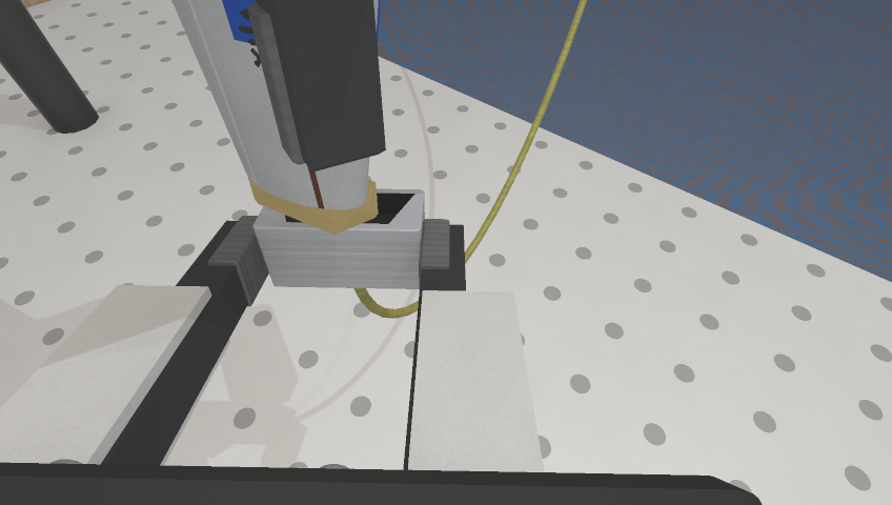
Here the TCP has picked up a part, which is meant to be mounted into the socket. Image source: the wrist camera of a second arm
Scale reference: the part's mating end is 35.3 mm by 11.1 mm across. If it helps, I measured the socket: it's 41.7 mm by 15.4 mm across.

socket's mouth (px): (342, 207)
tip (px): (309, 208)
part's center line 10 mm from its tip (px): (302, 174)
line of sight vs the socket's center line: 55°
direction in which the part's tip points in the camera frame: [-0.04, 0.75, 0.66]
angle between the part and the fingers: 2°
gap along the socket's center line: 8.6 mm
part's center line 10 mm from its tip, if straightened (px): (301, 174)
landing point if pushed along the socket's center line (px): (315, 234)

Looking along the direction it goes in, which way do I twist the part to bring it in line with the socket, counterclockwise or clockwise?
Twist it 27° counterclockwise.

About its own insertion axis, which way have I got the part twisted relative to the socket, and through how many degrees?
Clockwise, through 27 degrees.

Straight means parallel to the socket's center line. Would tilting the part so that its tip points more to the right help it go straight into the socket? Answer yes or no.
yes

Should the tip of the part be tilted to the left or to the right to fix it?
The tip should be tilted to the right.

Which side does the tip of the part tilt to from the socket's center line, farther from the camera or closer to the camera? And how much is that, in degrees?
1° farther

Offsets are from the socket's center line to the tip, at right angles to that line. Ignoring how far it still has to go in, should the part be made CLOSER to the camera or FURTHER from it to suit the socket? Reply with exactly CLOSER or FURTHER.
FURTHER
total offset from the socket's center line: 13.7 mm
